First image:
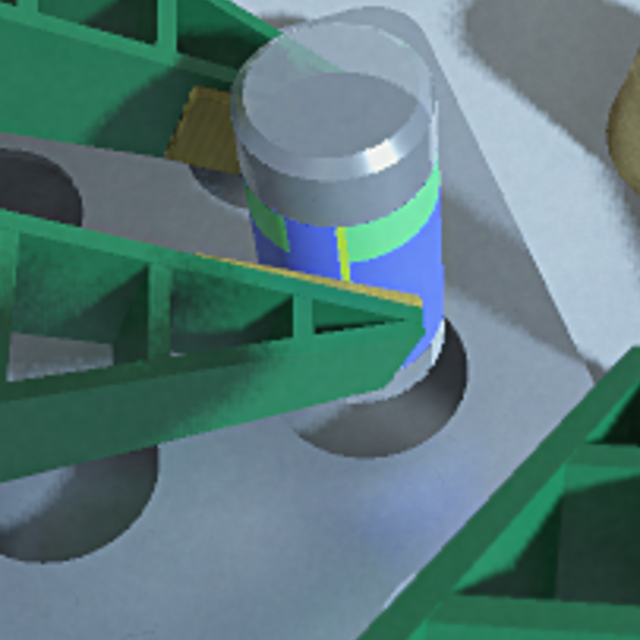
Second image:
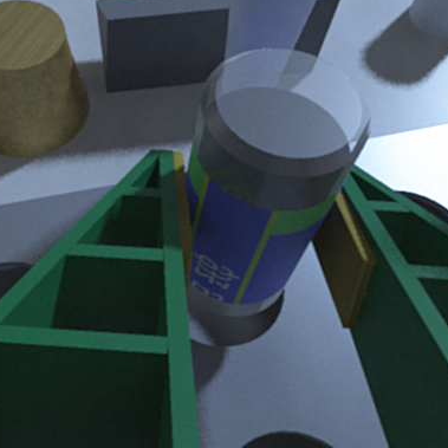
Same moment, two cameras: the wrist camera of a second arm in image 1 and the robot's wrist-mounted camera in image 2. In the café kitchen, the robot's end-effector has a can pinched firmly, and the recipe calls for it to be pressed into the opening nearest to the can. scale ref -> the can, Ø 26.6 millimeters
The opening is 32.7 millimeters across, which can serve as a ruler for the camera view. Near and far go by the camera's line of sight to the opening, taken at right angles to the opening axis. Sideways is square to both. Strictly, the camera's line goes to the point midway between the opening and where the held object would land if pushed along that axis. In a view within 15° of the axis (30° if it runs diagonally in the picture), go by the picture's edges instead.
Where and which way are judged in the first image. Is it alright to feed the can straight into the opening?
Yes. It's lined up and straight, so slide it straight in.
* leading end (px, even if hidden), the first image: [359, 337]
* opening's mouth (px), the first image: [368, 370]
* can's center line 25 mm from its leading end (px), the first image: [349, 243]
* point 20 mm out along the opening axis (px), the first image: [361, 302]
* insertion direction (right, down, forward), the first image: [0.02, 0.52, 0.85]
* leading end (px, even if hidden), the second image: [227, 265]
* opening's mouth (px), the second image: [217, 281]
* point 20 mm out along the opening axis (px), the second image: [231, 243]
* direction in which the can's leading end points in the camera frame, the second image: [0.01, 0.58, 0.82]
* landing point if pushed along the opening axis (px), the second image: [220, 284]
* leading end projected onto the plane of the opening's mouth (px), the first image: [364, 373]
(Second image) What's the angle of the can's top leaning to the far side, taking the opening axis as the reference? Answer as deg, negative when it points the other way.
0.0
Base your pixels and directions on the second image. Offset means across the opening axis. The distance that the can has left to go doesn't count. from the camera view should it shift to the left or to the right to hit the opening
to the left
